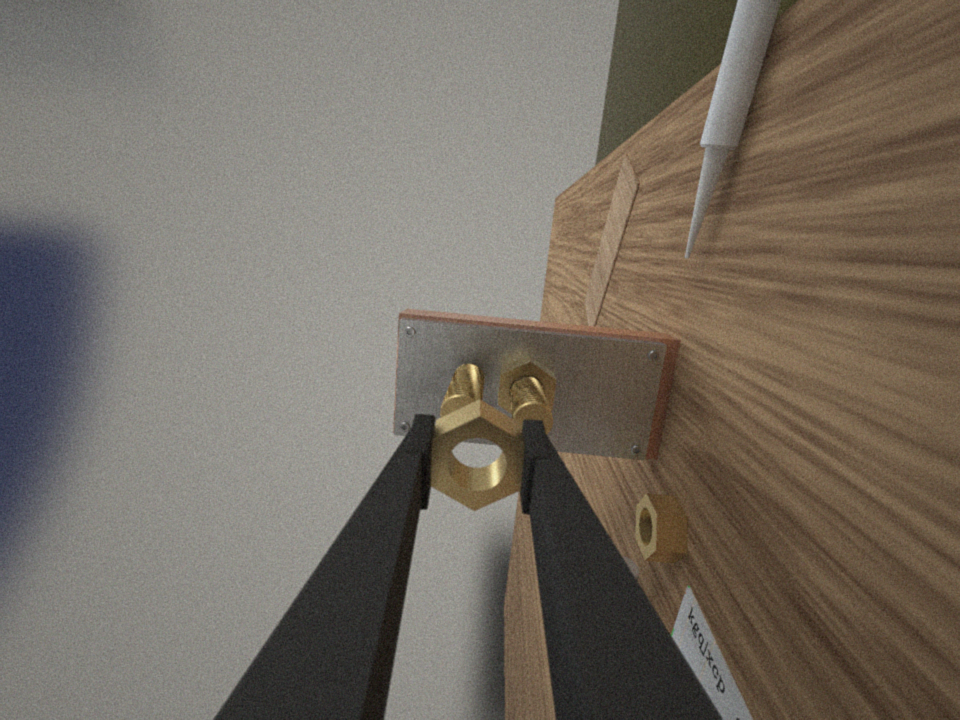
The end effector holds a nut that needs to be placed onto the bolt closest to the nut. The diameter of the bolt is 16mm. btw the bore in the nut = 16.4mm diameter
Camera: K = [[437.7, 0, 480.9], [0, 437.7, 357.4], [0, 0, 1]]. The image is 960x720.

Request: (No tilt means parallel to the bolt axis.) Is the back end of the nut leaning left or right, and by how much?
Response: Right, 3.0°

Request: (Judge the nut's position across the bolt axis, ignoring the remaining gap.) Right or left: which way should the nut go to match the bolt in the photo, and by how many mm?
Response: Left, 7.6 mm

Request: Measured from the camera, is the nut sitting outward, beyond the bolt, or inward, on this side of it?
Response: Inward
